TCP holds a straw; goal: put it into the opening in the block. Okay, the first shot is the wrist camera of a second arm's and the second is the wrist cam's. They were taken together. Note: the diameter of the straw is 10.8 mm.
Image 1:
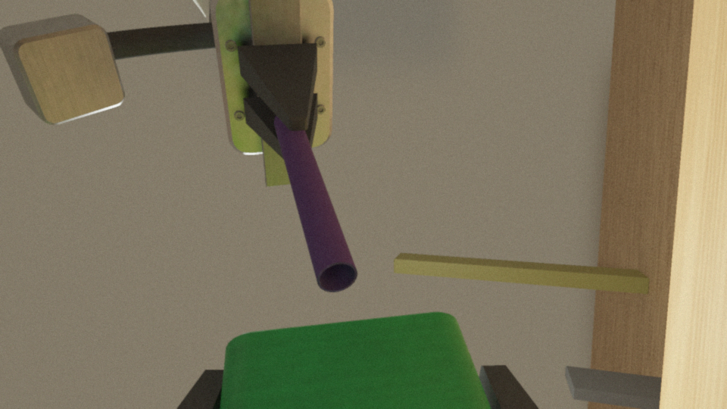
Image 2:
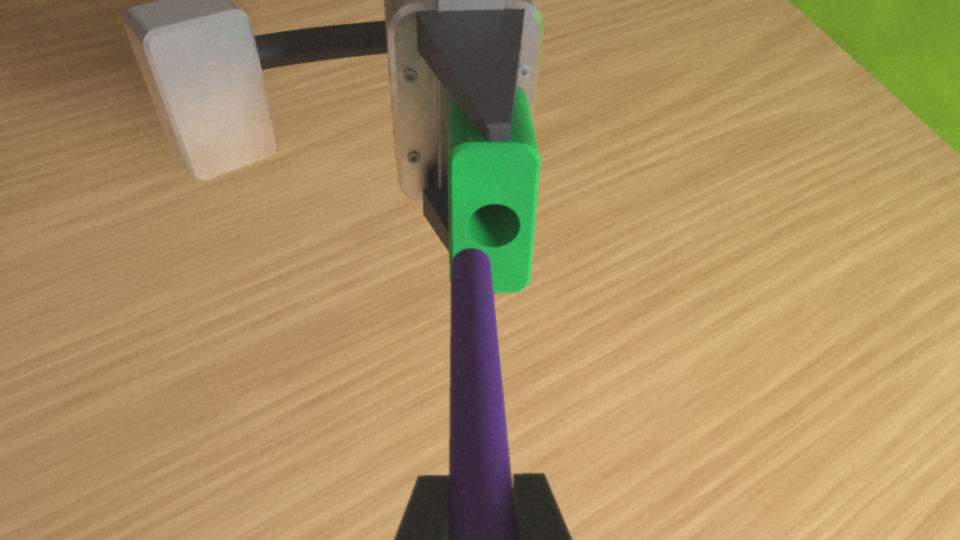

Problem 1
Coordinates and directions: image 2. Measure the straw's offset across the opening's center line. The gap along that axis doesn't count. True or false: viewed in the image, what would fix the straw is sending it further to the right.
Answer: True
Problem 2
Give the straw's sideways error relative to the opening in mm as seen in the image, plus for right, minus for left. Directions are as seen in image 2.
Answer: -7.1 mm
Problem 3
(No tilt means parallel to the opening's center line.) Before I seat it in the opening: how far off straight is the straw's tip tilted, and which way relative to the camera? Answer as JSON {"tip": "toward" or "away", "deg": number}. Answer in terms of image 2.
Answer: {"tip": "away", "deg": 7}
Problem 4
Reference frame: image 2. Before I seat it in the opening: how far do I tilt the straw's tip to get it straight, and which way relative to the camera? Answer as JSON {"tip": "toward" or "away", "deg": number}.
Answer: {"tip": "toward", "deg": 7}
